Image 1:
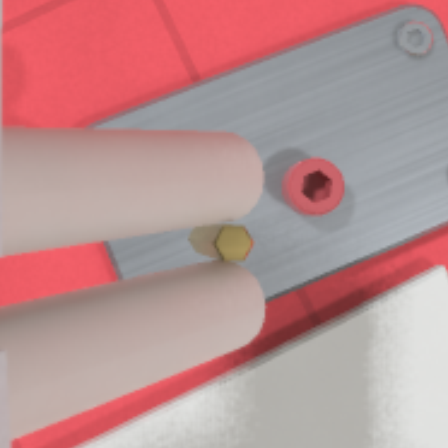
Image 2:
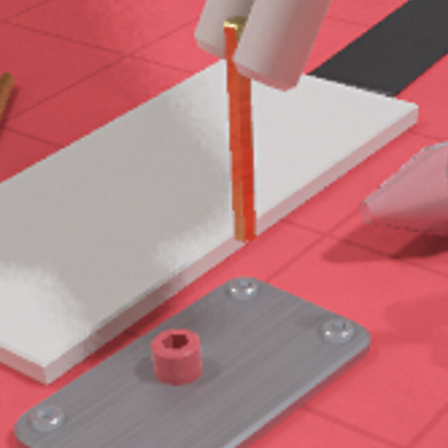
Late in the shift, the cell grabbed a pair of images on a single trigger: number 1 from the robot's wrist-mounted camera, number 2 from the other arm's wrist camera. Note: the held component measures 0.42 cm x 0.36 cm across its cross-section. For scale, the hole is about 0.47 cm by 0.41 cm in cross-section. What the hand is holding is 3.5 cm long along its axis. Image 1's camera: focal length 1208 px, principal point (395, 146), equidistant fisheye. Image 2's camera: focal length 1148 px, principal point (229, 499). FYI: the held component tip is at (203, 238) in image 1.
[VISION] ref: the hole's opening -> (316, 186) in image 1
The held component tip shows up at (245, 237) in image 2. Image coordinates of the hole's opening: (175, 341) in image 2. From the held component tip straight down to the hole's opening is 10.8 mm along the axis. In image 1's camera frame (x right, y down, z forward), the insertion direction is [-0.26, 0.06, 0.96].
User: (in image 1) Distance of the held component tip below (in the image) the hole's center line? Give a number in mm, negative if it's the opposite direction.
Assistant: 7.1
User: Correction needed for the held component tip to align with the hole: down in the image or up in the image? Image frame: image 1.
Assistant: Up
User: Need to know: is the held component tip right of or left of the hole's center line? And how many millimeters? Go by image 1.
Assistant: Left, 16.8 mm
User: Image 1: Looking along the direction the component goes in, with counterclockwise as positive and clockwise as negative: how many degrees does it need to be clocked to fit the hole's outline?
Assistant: 21°
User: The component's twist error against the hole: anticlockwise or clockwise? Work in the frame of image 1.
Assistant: The twist error is clockwise.
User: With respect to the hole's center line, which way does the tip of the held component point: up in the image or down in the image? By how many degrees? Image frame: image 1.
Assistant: 0°
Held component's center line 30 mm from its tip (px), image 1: (228, 242)
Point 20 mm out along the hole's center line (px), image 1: (348, 181)
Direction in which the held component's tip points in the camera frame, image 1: [-0.24, 0.06, 0.97]
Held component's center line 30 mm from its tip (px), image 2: (238, 56)
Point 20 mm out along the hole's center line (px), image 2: (163, 233)
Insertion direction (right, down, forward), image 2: [0.06, 0.73, 0.68]
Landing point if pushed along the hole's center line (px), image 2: (248, 292)
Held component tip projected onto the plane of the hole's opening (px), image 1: (195, 237)
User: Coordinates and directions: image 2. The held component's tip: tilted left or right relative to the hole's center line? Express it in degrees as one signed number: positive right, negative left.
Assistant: -1
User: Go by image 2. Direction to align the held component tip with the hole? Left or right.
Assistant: Left
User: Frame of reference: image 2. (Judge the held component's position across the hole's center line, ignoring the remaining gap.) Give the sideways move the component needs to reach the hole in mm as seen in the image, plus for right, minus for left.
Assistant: -12.9 mm
